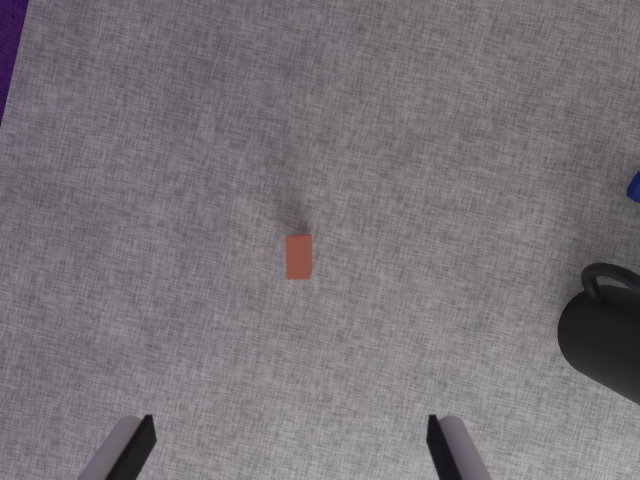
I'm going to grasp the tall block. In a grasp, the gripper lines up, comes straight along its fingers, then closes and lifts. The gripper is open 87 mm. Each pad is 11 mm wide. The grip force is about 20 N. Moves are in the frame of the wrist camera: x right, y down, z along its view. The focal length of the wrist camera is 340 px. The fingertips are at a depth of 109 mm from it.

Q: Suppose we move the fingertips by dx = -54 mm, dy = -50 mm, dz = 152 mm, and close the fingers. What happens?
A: A finger hits the tall block on the way in.

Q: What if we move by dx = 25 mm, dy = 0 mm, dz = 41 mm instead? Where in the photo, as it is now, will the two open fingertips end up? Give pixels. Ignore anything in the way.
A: [257, 375] and [454, 375]

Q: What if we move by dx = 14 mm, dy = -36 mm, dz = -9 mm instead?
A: [188, 319] and [483, 319]

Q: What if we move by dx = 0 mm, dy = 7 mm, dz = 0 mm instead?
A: [155, 448] and [426, 448]

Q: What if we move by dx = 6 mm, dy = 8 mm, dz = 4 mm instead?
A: [180, 444] and [442, 444]
